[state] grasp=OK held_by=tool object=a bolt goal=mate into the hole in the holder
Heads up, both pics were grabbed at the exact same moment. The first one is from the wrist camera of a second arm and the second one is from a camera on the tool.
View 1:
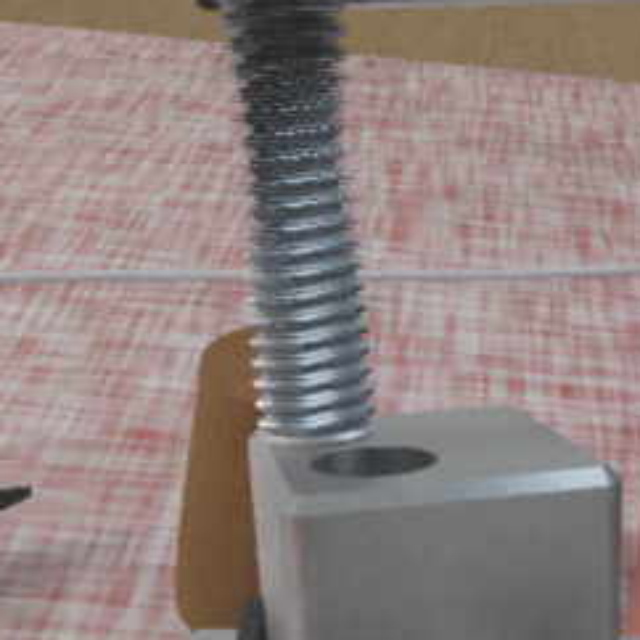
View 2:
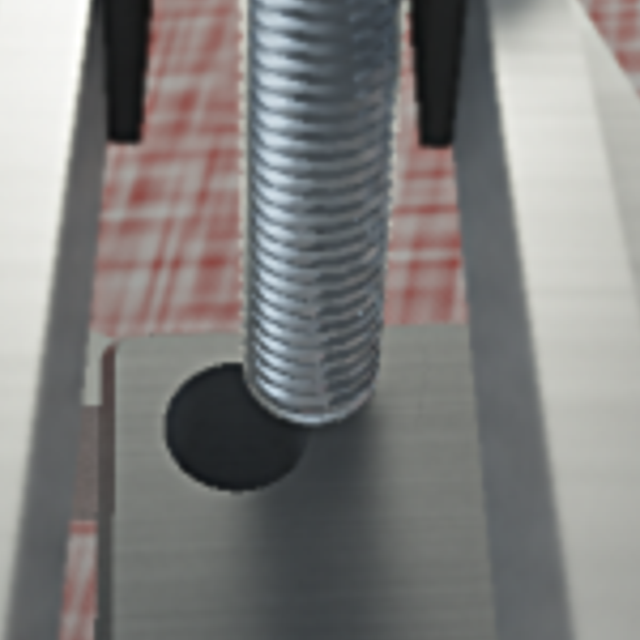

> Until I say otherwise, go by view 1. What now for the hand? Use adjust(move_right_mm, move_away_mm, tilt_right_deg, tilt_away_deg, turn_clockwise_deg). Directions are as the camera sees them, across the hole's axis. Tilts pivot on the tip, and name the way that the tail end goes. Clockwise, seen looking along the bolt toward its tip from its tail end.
adjust(4.3, -4.8, 1, 1, 0)
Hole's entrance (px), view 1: (374, 461)
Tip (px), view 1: (319, 434)
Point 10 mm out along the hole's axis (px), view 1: (367, 333)
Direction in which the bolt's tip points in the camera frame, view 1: [0.05, 0.94, 0.35]
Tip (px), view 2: (311, 367)
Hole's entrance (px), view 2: (237, 425)
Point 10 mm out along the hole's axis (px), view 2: (238, 336)
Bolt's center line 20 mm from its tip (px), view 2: (318, 175)
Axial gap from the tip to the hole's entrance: 1 mm
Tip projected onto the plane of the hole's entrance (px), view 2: (310, 378)
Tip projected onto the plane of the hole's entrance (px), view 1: (320, 450)
